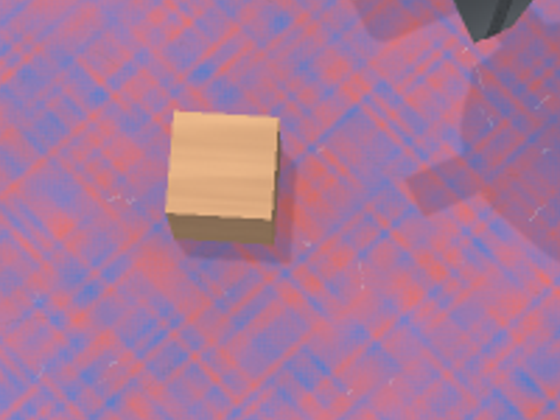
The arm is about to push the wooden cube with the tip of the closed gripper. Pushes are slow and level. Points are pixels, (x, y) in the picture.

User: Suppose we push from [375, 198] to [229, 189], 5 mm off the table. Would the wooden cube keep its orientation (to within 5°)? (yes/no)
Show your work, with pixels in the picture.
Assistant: In the picture, it goes mostly left.
The center of mass is at [225, 179]. Projected to the push's height, it's at [227, 189].
The push's line passes through the center of mass.
Pushing left, through the center of mass, slides it with almost no turn.
Answer: yes
